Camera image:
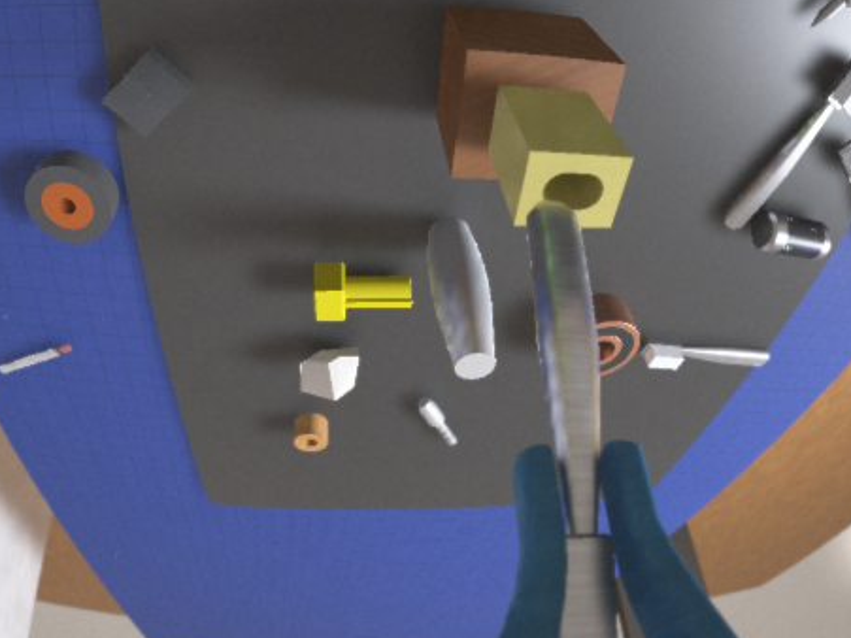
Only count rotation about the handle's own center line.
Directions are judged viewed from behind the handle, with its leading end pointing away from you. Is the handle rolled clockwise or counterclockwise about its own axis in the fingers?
clockwise

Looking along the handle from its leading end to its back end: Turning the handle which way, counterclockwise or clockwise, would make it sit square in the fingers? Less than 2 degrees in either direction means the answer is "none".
clockwise
